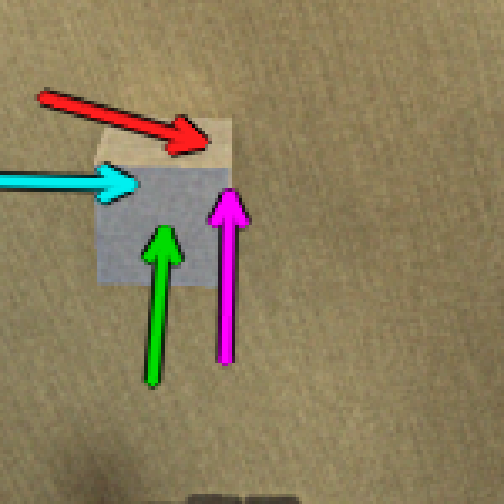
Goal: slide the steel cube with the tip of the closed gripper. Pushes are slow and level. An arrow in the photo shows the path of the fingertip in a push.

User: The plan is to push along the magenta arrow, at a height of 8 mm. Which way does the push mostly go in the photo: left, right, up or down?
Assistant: up

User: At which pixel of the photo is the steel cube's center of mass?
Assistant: [167, 199]

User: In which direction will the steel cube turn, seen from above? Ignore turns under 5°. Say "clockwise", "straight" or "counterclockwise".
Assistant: counterclockwise
